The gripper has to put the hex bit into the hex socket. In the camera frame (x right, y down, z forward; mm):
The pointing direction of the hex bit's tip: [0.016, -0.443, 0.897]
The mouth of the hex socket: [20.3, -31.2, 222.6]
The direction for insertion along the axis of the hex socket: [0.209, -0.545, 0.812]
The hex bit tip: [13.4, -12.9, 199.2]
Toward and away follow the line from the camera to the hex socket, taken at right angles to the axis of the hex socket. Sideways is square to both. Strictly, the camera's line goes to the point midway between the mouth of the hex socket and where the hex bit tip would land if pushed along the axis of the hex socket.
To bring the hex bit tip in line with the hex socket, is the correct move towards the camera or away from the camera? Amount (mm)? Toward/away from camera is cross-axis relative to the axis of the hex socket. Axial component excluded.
2 mm towards

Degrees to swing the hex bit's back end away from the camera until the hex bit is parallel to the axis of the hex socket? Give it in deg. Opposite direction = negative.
+10

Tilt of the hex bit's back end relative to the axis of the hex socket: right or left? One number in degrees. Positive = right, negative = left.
+9
